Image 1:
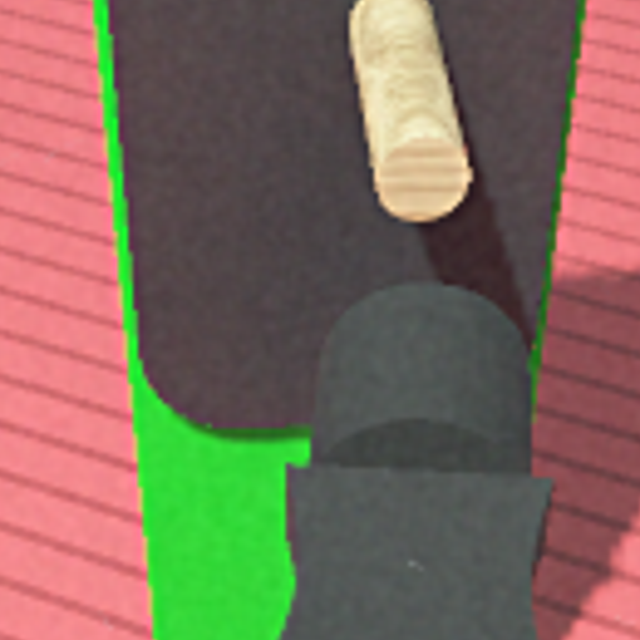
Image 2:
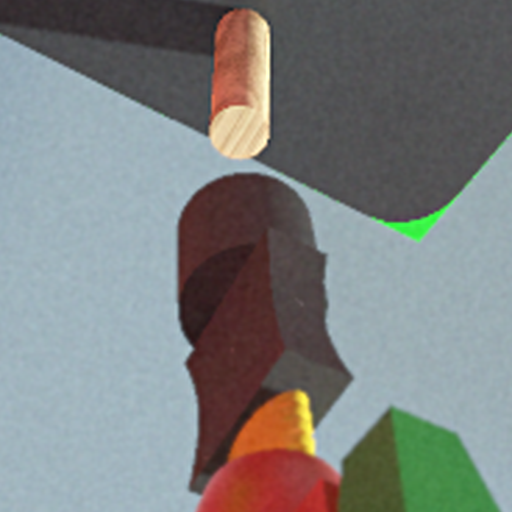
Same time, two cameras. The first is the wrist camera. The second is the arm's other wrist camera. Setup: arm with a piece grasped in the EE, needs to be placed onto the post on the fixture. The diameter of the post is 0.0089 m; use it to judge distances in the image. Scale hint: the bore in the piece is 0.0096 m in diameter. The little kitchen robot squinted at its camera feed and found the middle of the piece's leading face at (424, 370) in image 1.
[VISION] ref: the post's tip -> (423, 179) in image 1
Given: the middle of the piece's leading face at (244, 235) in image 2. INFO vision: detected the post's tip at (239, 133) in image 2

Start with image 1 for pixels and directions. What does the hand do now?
Tilt the piece's rear end 9° right, pivoting on its leading end. Move the piece 3.1 mm right. Then push it straight on.
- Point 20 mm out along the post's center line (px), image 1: (449, 308)
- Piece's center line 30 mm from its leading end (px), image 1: (410, 623)
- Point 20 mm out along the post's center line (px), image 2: (236, 216)
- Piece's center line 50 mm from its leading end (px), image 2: (274, 504)
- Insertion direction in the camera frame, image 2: [0.03, -0.80, 0.59]
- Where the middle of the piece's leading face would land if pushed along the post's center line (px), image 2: (247, 115)
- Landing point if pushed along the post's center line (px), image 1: (389, 184)
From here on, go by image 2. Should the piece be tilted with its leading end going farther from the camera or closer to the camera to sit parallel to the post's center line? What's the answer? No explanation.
Closer
